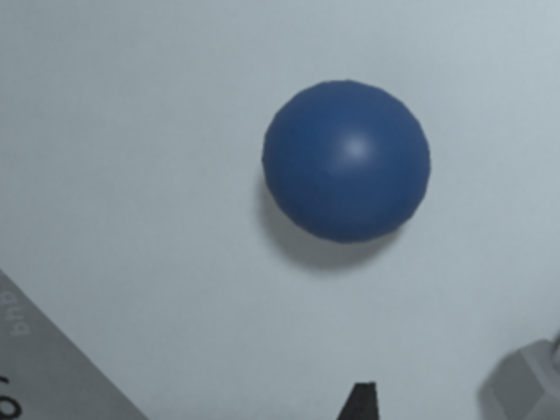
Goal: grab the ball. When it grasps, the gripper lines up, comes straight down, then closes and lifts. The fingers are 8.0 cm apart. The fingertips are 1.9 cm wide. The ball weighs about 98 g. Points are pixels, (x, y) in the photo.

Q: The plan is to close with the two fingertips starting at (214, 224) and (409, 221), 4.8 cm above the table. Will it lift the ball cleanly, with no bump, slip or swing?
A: No
